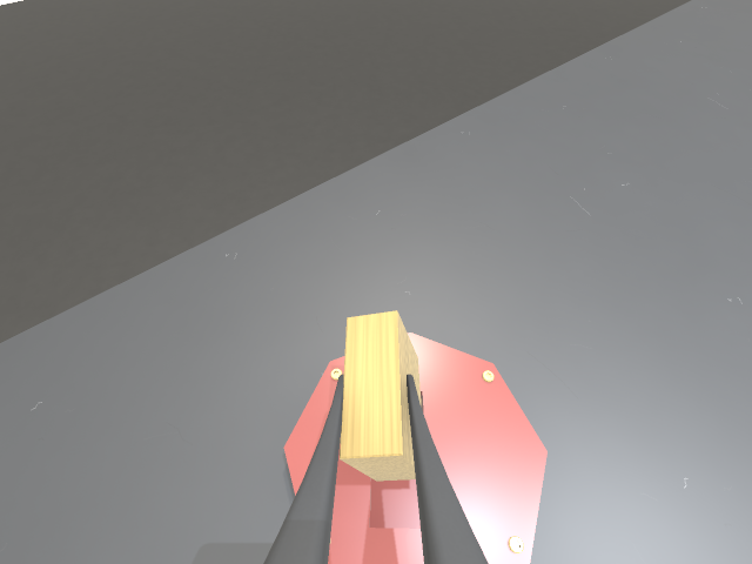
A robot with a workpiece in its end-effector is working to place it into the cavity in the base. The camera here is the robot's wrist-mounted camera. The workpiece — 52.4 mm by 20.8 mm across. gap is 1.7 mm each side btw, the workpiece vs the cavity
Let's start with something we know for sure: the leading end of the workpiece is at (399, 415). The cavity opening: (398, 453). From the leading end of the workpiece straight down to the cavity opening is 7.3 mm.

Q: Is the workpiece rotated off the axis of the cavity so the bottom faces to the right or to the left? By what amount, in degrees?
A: right, 15 degrees
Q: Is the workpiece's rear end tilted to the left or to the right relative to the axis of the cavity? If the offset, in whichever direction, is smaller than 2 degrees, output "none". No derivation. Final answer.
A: left
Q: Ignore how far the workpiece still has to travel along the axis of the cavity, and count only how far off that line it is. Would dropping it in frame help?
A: Yes
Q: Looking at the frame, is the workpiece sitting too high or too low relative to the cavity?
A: Too high
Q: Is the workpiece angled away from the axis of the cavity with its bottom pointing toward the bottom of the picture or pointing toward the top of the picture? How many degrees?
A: 0 degrees
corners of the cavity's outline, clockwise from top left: (372, 390), (422, 391), (430, 528), (369, 527)
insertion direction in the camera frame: [0.00, 0.58, 0.81]
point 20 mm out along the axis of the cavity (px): (401, 442)
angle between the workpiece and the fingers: 63 degrees
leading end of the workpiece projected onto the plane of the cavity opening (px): (398, 419)
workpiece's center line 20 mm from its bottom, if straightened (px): (401, 400)
